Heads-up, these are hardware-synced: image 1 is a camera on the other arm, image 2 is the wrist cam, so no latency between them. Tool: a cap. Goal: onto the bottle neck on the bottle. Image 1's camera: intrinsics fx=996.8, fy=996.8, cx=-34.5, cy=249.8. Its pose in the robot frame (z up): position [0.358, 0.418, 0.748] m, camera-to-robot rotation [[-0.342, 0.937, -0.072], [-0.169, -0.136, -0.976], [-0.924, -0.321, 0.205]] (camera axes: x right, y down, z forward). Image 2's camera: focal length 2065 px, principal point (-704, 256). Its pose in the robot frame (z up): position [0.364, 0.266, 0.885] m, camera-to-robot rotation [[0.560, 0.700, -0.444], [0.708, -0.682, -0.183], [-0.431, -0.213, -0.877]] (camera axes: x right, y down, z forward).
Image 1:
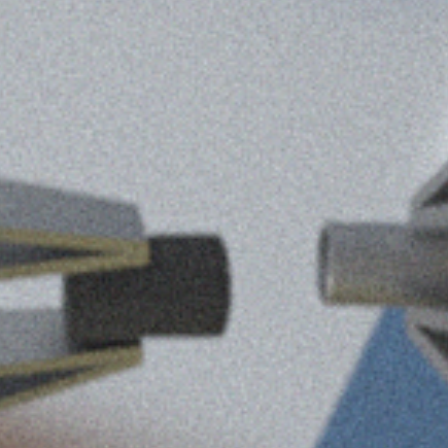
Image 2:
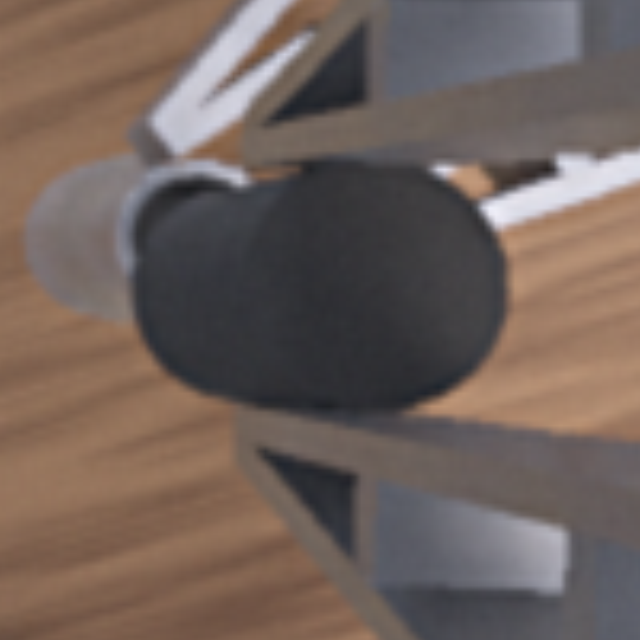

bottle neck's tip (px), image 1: (323, 263)
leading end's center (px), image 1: (219, 285)
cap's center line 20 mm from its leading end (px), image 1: (67, 287)
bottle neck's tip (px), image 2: (199, 236)
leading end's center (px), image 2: (241, 294)
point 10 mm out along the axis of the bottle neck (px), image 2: (226, 235)
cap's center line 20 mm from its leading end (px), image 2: (373, 285)
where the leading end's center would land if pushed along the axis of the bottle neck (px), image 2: (205, 291)
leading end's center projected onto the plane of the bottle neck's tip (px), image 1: (320, 288)
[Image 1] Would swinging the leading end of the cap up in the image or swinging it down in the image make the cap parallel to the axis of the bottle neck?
down
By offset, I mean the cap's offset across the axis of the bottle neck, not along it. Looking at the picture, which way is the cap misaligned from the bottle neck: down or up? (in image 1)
Down
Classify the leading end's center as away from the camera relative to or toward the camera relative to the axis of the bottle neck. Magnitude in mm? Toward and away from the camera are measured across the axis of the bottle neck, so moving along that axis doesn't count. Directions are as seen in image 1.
away, 1.9 mm
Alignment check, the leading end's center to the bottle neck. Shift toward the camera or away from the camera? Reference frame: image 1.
toward
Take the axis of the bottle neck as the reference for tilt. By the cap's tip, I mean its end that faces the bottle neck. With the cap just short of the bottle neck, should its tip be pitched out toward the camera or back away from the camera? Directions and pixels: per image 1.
Out toward the camera
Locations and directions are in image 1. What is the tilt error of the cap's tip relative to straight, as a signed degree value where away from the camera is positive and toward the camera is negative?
+9°
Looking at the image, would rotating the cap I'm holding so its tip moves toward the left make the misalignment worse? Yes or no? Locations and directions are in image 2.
Yes
